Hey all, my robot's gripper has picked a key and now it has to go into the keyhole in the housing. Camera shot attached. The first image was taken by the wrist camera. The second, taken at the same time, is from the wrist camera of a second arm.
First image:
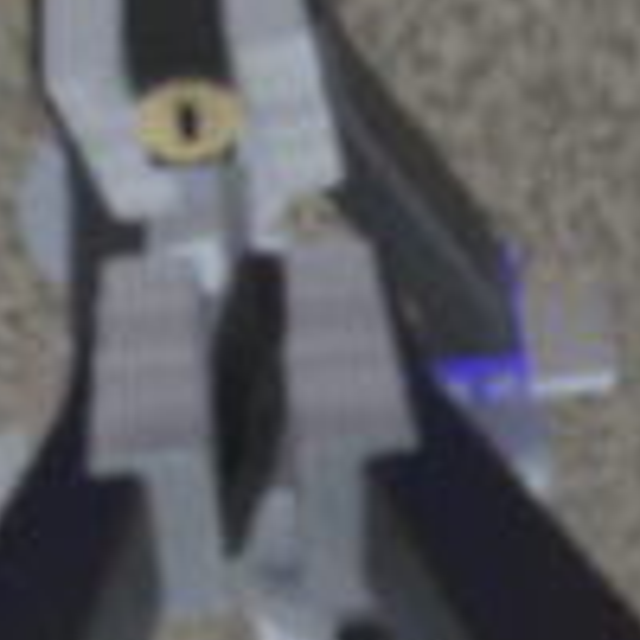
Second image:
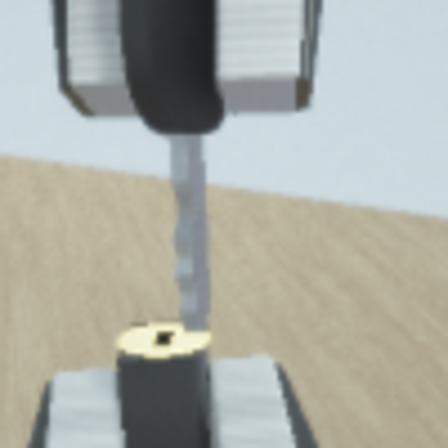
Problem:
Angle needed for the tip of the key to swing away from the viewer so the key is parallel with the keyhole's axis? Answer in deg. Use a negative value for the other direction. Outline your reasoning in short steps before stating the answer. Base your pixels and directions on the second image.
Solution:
If it were straight, the key would be seen about 70° from end-on
It's seen about 81° from end-on
Its rear end leans 81 - 70 = 11° away from the viewer, so its tip points toward the viewer
So: 11

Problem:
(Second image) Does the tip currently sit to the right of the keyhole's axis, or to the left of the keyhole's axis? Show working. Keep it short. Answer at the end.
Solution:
Tip at [194, 333], keyhole at [163, 339]
Gap along the axis ≈ 2.7 mm
Pushed straight in, it lands at [195, 353]
Its miss has a component of 31.3 px to the right
Scale that way ≈ 7.53 px/mm
Offset = 31.3 / 7.53 = 4.2 mm
So: right

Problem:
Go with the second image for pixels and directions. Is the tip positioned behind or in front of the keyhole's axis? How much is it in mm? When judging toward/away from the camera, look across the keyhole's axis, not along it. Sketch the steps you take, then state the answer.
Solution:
The second image: tip at [194, 333], keyhole at [163, 339]
The first image: tip at [232, 167], keyhole at [187, 122]
Let g be the gap along the axis, d the offset away from the second image's camera, and s the offset to the right in the second image
s ≈ 4.2 mm
In the second image it looks 0.5 mm out along the axis: 0.94 g + 0.34 d - 0.01 s = 0.5
In the first image it looks 5.5 mm out along the axis: 0.72 g - 0.69 d - 0.11 s = 5.5
Solving: g = 2.7 mm, d = -5.8 mm
So: 5.8 mm in front

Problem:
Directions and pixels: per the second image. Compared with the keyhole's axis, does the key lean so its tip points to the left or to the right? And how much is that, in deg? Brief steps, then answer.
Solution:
Tip at [194, 333]
30 mm back along its center line: [183, 87]
If it were straight, that would be at [185, 88]
The difference has a component of 1.6 px to the left
At about 8.44 px/mm, that's 1.6 / 8.44 = 0.2 mm
Its rear end leans asin(0.2 / 30) = 0° that way
So: 0°
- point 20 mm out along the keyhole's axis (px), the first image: [194, 257]
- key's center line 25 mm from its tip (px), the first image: [236, 311]
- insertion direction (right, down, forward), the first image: [-0.04, -0.83, 0.56]
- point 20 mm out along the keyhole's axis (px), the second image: [156, 190]
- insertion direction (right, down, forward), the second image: [0.06, 0.90, 0.44]
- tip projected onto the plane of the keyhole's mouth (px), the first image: [231, 150]
